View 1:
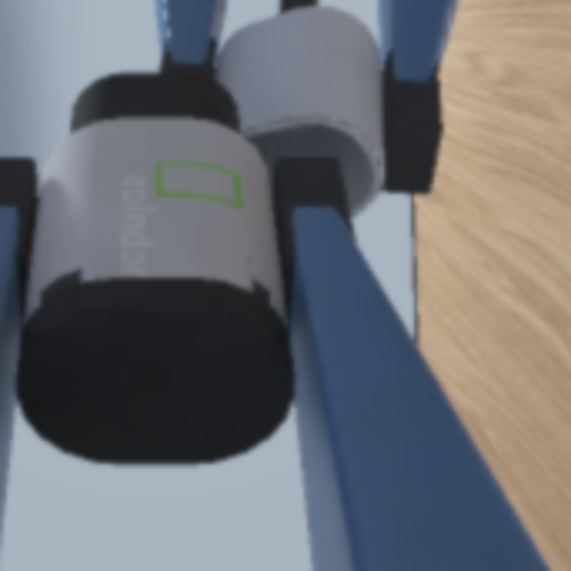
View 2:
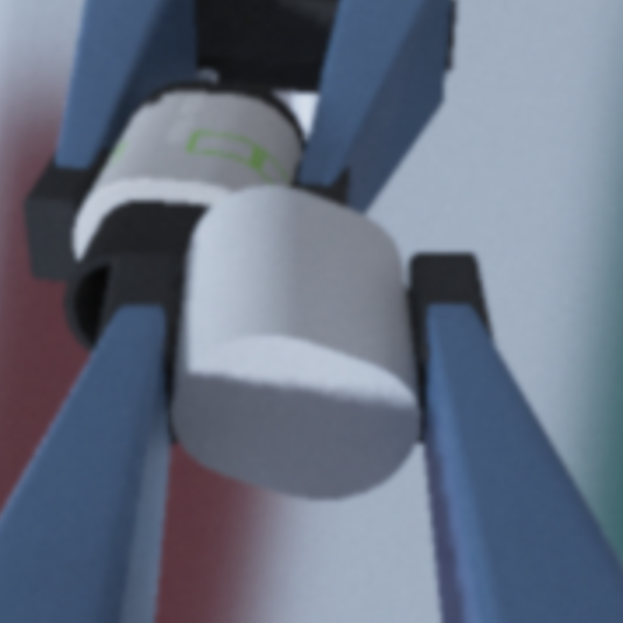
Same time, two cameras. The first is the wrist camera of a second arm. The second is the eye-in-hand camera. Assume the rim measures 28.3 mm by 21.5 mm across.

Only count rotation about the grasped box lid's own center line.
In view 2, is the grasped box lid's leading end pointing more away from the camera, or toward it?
Away
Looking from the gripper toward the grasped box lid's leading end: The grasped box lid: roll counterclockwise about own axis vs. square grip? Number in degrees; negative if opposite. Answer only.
-25
